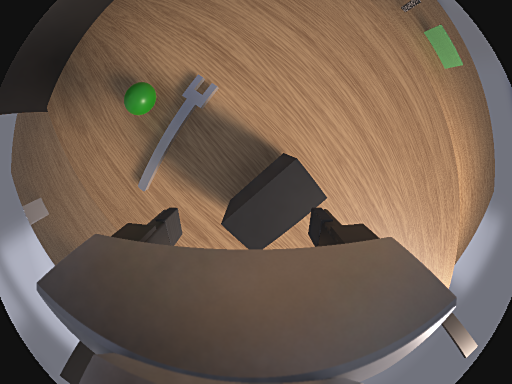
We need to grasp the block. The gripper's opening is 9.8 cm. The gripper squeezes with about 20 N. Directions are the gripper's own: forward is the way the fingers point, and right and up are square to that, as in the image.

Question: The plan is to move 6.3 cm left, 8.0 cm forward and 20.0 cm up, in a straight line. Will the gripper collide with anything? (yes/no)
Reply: no

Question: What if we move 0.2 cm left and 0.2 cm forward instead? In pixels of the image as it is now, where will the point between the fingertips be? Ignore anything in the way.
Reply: (241, 221)

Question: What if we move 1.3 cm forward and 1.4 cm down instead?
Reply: (244, 231)
